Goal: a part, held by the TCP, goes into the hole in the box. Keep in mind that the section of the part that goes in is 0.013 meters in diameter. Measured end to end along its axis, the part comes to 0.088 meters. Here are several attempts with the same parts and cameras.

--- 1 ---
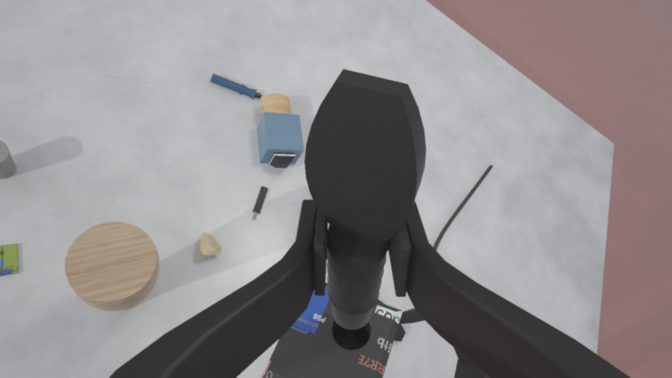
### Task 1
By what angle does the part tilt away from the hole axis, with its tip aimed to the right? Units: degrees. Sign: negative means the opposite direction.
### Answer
-0.2
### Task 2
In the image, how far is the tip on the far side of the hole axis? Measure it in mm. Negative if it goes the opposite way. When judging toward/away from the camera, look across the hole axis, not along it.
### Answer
2.5
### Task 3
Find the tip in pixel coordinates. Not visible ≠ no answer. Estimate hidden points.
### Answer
[351, 310]

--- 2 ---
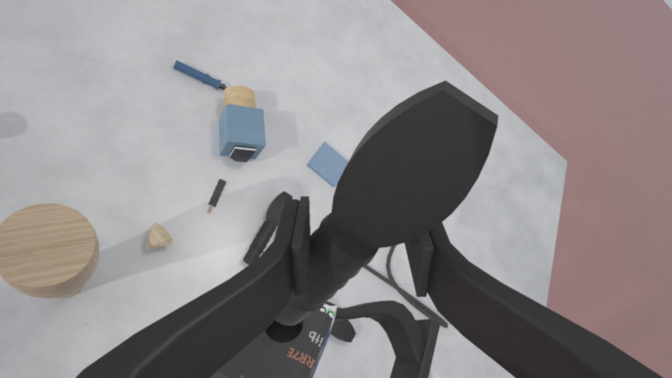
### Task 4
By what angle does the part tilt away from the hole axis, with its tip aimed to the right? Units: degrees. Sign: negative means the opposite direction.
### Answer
-19.2
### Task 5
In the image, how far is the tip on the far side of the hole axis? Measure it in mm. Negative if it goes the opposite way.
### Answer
1.0
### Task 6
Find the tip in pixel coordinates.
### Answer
[287, 305]

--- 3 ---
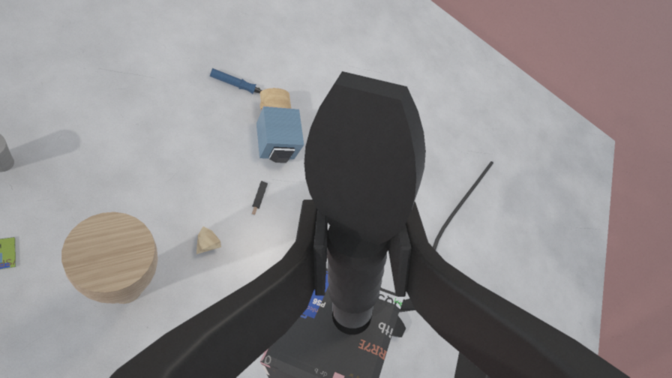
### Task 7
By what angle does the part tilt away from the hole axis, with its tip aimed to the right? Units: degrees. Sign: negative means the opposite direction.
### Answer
0.0
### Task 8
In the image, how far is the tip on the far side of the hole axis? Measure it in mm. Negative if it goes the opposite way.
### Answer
0.0
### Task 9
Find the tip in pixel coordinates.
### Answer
[352, 308]

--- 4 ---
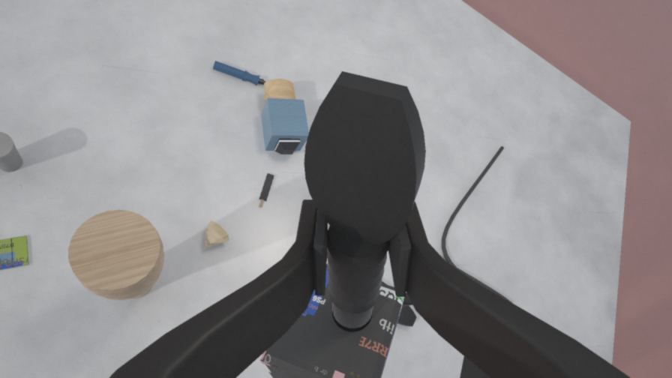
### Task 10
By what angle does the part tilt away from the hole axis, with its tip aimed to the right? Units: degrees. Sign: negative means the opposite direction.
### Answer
-2.2
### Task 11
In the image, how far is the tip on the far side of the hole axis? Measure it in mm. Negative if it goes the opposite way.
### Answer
0.1
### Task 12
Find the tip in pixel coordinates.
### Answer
[352, 308]

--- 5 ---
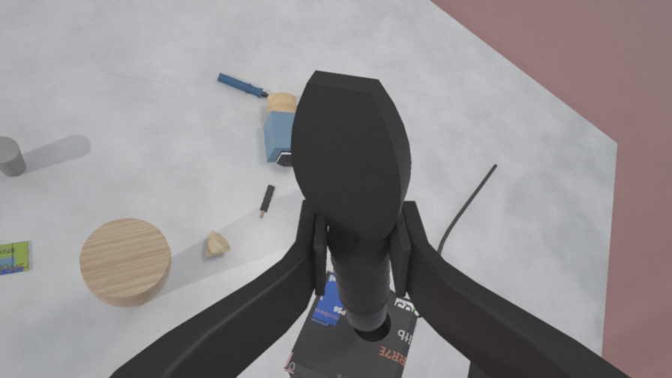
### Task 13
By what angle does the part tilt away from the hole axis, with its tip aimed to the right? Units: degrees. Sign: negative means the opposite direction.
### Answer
5.8
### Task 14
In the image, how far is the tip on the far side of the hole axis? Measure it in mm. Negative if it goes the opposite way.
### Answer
-1.2
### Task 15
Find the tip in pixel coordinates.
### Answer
[366, 311]

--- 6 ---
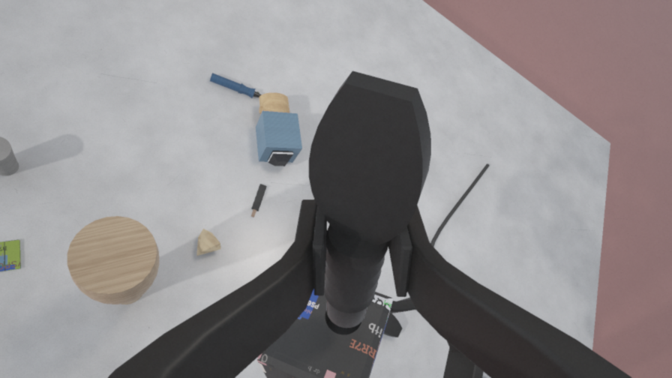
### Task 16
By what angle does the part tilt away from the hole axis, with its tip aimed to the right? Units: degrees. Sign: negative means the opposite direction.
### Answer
-2.3
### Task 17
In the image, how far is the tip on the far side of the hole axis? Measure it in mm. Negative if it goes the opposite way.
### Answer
-2.6
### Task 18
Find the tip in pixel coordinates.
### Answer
[346, 308]

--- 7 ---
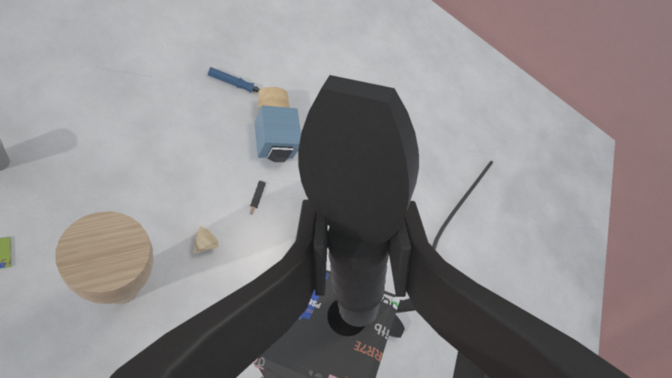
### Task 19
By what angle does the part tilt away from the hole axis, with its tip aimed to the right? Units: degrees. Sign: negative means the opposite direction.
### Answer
2.6
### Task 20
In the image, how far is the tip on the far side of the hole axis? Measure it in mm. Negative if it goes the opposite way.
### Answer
2.2
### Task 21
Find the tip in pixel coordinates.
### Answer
[358, 307]
